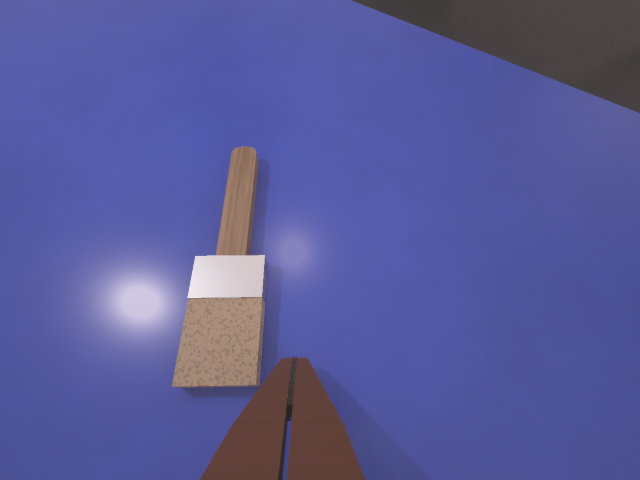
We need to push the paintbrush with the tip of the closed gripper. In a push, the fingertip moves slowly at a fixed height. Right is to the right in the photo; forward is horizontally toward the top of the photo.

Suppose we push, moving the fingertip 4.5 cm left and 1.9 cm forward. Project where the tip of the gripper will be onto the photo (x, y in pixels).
[213, 326]

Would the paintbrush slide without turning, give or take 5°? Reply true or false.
false
